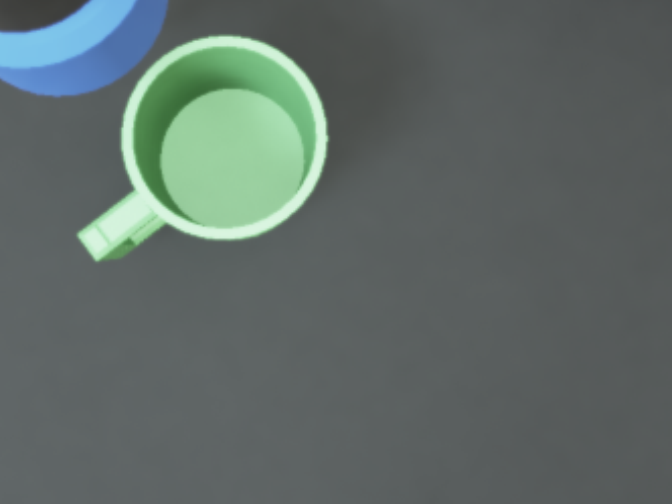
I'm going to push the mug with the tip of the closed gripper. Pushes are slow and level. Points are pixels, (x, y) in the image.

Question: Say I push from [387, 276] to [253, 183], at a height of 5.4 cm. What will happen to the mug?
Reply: It slides along with almost no turn.
